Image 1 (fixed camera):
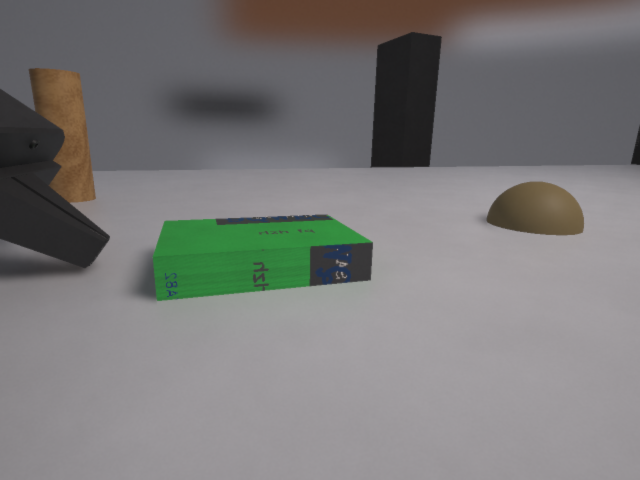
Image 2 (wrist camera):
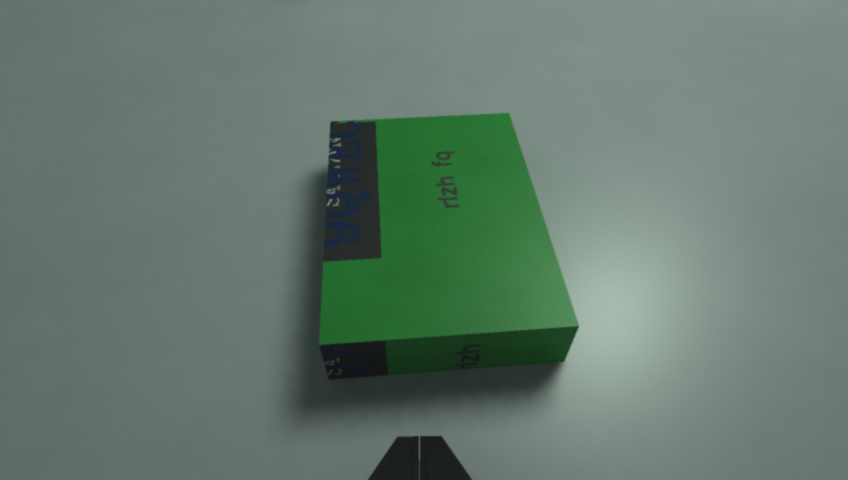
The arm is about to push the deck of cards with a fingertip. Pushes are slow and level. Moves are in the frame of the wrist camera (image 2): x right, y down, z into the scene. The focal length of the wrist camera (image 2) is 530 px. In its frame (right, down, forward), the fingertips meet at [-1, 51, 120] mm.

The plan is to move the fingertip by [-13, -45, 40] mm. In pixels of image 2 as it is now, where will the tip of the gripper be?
[377, 260]

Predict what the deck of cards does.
It slides, and turns clockwise by about 15° (seen from above).

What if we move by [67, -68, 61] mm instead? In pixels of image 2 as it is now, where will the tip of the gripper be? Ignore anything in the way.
[618, 191]
